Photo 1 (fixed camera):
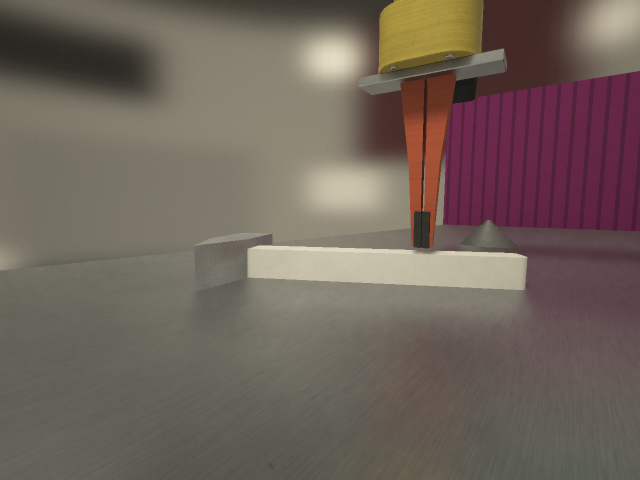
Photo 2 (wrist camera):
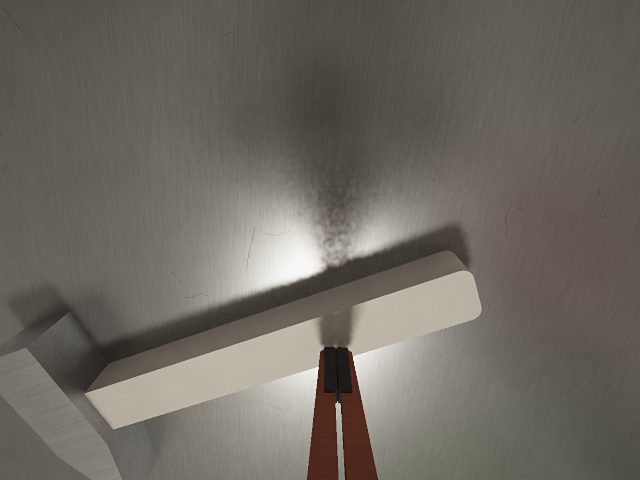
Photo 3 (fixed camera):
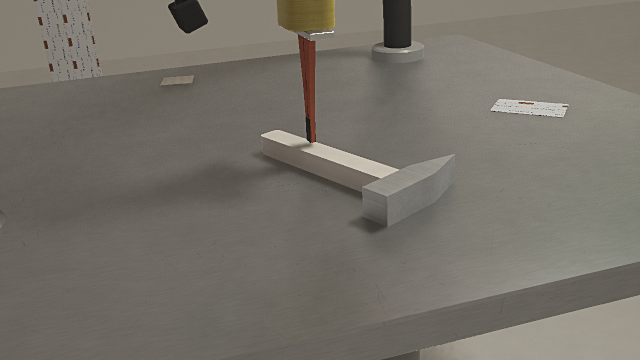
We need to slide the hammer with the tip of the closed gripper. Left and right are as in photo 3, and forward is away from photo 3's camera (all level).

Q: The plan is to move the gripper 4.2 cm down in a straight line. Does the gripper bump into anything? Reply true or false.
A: true
